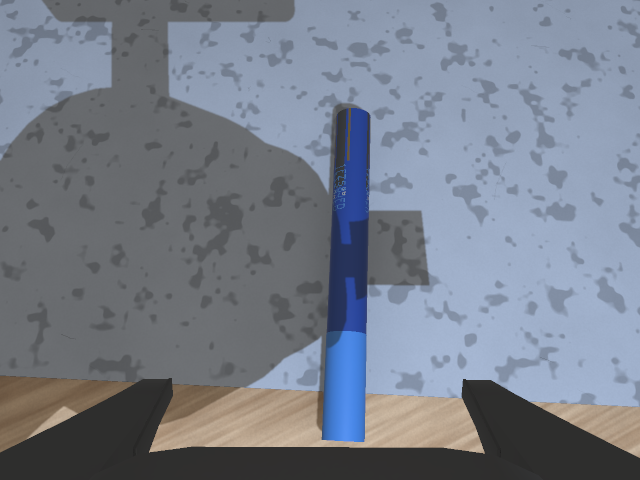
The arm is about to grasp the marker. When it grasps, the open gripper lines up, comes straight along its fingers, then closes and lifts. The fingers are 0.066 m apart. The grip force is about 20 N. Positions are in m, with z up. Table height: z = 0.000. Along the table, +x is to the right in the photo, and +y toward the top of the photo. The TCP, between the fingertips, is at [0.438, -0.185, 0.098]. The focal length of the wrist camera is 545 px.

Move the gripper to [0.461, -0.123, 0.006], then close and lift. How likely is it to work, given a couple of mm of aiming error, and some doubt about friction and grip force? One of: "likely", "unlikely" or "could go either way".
likely
